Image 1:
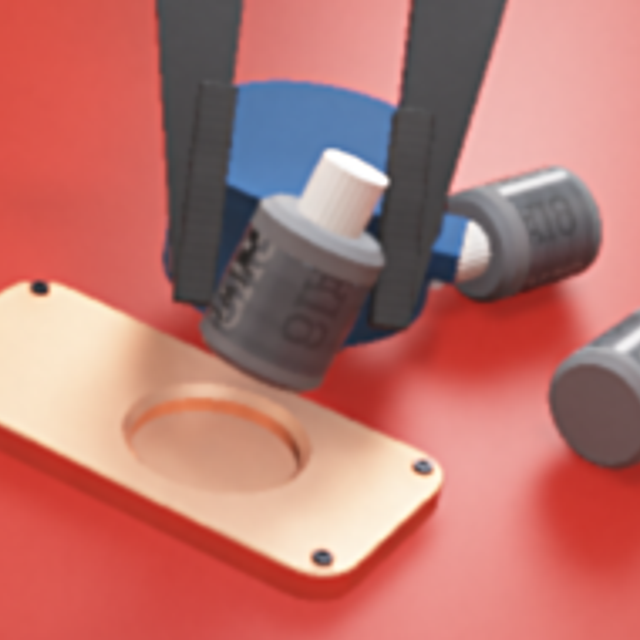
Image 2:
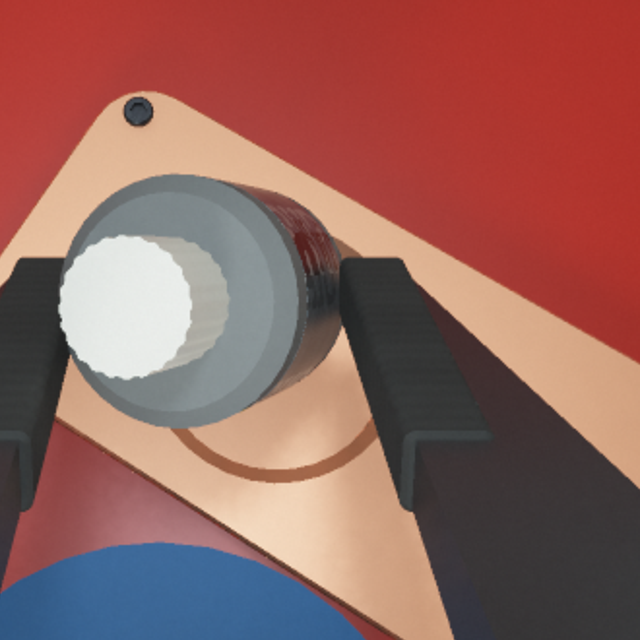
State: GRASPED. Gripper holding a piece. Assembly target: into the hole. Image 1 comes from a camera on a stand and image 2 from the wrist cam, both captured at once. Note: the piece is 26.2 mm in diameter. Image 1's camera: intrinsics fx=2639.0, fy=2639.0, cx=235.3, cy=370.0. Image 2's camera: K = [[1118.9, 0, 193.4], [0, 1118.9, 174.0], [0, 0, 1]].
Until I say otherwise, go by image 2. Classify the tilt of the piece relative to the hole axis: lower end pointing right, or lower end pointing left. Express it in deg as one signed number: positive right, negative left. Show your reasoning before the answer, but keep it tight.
Lower end at (249, 290)
30 mm back along its center line: (171, 300)
If it were straight, that would be at (262, 222)
The difference has a component of 90.9 px left
At about 9.72 px/mm, that's 90.9 / 9.72 = 9.4 mm
Its top leans asin(9.4 / 30) = 18° that way, so its lower end points right
So: +18

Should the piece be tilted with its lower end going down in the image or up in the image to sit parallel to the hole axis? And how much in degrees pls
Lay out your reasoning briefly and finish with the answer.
Lower end at (249, 290)
30 mm back along its center line: (171, 300)
If it were straight, that would be at (262, 222)
The difference has a component of 71.9 px down in the image
At about 9.43 px/mm, that's 71.9 / 9.43 = 7.6 mm
Its top leans asin(7.6 / 30) = 15° that way, so its lower end points up in the image
So: 15° down

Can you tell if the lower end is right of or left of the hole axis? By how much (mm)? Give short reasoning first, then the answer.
Lower end at (249, 290), hole at (275, 347)
Gap along the axis ≈ 20.5 mm
Pushed straight in, it lands at (242, 323)
Its miss has a component of 32.2 px left
Scale that way ≈ 6.9 px/mm
Offset = 32.2 / 6.9 = 4.7 mm
So: 4.7 mm left

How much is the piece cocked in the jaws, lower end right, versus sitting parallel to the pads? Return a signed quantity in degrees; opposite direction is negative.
+18

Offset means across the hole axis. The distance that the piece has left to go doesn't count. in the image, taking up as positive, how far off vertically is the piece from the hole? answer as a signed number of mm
+3.5 mm

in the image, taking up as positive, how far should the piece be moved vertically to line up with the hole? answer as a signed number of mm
-3.5 mm

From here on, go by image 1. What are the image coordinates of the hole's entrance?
(216, 437)

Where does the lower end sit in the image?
(255, 363)

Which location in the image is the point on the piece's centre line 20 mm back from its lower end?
(301, 274)

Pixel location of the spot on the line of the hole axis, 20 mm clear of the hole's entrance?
(231, 353)

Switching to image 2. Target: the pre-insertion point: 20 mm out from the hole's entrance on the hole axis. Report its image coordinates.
(285, 318)

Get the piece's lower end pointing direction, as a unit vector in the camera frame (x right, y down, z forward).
[0.31, 0.06, 0.95]

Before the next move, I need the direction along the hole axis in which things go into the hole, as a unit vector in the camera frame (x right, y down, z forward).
[0.00, 0.33, 0.94]

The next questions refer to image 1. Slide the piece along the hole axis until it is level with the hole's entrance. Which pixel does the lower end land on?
(240, 450)
